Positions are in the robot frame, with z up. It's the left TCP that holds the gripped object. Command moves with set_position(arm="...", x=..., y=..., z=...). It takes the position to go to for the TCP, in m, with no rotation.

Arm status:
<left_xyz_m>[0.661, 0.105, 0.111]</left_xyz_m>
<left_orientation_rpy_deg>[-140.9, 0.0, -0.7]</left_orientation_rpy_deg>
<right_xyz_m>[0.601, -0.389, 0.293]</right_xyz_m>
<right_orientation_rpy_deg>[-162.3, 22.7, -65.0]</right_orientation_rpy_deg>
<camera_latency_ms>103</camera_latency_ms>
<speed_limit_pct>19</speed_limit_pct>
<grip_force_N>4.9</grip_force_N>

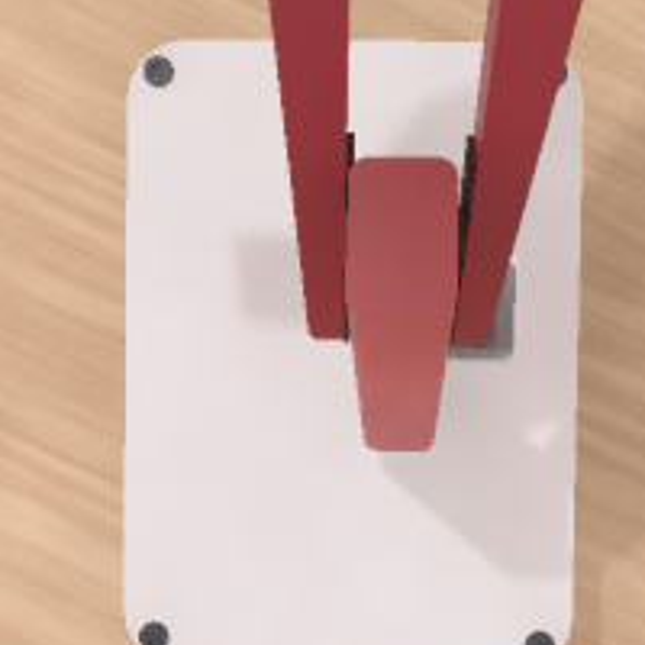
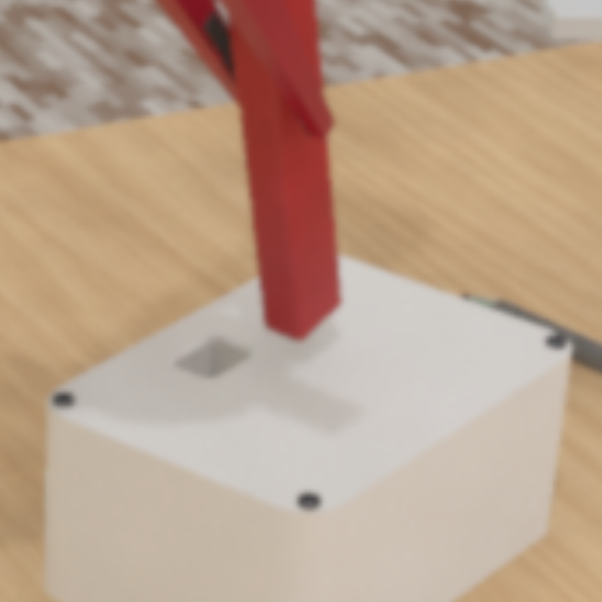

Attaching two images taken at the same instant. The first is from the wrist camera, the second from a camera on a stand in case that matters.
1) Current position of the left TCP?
[0.661, 0.105, 0.111]

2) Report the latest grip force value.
4.9 N

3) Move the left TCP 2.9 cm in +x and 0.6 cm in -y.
set_position(arm="left", x=0.690, y=0.099, z=0.111)
